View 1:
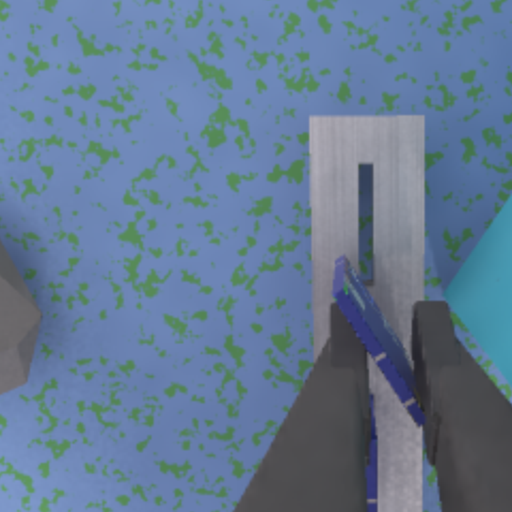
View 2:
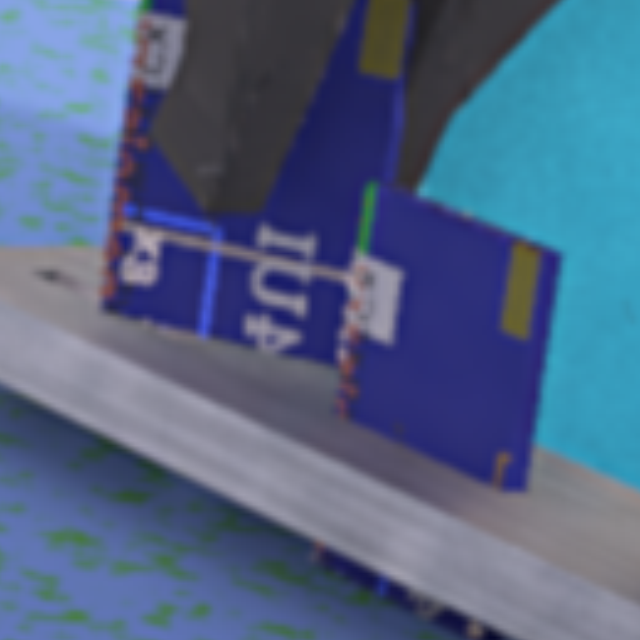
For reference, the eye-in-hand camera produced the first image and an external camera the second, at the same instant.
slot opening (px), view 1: (366,225)
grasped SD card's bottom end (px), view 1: (371,306)
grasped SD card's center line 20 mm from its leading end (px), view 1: (377,335)
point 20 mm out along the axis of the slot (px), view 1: (370,237)
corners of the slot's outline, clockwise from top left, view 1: (358,162), (373,162), (374,286), (359,286)
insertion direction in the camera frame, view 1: [-0.03, -0.13, 0.99]
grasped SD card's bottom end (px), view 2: (229,340)
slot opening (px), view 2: (116,304)
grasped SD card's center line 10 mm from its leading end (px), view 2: (246,224)
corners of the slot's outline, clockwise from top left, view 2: (26,269), (56,269), (208,340), (178,340)
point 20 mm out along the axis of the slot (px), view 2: (148,76)
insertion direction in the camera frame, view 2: [-0.10, 0.97, 0.20]
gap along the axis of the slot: 1.0 mm
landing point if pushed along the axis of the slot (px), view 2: (227,352)
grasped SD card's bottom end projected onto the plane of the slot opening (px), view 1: (371,304)
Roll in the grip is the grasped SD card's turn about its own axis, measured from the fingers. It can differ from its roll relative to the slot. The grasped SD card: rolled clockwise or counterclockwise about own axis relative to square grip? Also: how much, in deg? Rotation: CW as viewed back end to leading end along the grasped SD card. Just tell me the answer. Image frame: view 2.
counterclockwise, 32°
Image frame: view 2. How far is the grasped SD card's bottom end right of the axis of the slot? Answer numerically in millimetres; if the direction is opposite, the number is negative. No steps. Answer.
9.8
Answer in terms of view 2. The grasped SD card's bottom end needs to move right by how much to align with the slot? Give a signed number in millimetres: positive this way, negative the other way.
-9.8
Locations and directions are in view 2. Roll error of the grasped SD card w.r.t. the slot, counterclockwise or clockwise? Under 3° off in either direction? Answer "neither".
counterclockwise
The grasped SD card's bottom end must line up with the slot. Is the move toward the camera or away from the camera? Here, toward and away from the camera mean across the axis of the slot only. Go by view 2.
away
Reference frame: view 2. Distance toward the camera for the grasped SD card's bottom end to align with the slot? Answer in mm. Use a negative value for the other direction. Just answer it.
-13.1
